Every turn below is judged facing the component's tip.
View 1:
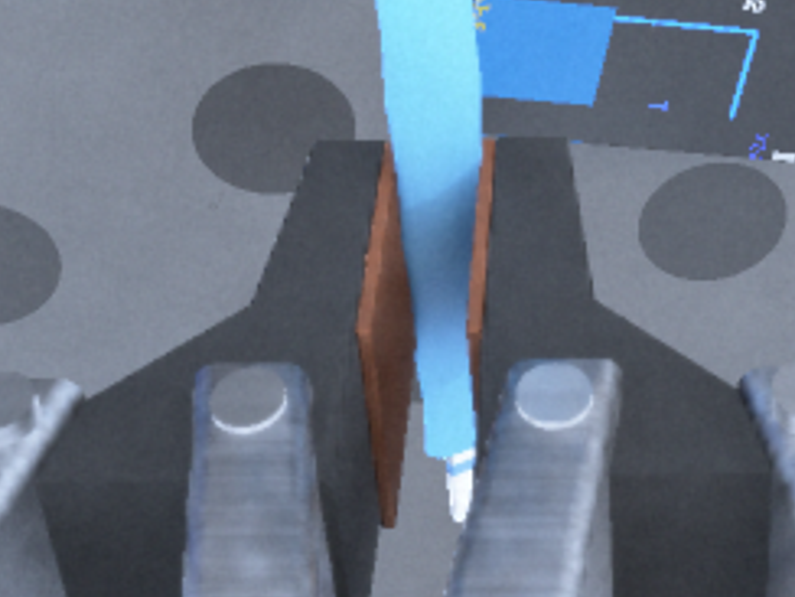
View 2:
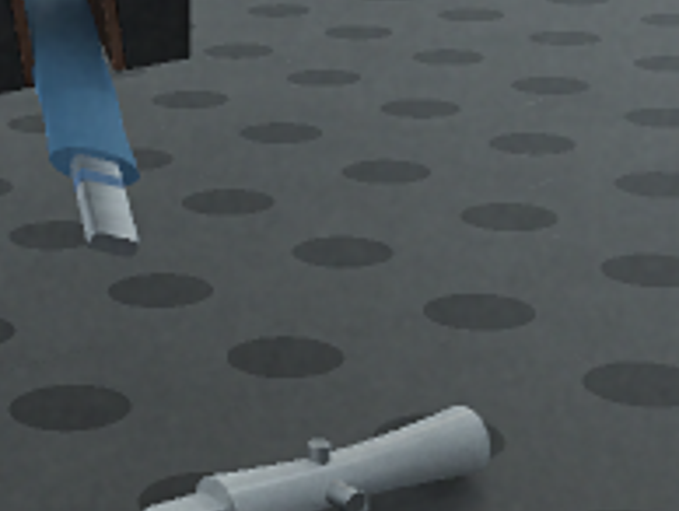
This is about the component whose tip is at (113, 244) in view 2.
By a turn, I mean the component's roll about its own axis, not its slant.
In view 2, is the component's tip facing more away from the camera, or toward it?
Toward
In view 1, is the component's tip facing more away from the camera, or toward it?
Away
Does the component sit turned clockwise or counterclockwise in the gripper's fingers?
Clockwise
